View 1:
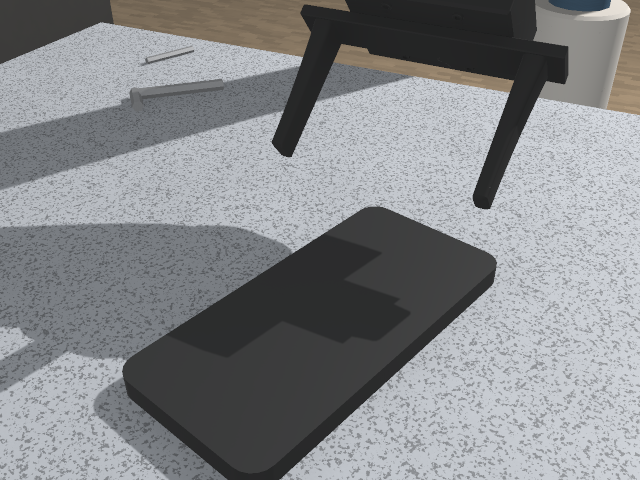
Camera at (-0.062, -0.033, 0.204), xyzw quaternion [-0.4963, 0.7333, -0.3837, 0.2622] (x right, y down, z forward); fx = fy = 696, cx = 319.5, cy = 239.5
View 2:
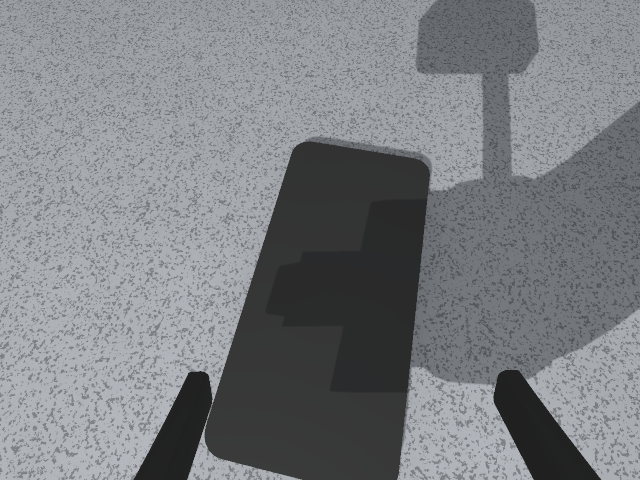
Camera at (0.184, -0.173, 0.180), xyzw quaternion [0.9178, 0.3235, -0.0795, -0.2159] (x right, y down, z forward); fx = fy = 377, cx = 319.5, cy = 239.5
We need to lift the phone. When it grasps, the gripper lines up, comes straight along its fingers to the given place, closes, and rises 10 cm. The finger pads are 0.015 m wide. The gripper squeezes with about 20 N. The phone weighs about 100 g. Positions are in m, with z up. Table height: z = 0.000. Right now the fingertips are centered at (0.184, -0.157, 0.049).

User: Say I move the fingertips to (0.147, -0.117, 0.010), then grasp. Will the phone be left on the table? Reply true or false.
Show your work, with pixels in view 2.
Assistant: Open fingertips: (239, 274) and (431, 273)
Their height above the table: 0.010 m
Way in: clear.
The fingers overlap it by 0.009 m from their tips.
Width at the pads: 0.081 m
Once gripped, the pads press on it about 15° from head-on.
Weight: about 100 g
Center of mass: (334, 284)
The pads can hold that.
Answer: false

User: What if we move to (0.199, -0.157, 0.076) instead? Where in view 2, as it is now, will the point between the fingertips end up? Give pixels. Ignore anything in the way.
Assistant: (408, 415)

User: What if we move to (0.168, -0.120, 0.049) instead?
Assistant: (379, 274)

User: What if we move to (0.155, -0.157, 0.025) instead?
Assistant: (291, 344)

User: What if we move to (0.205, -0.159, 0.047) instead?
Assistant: (402, 436)

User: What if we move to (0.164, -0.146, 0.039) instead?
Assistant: (325, 327)
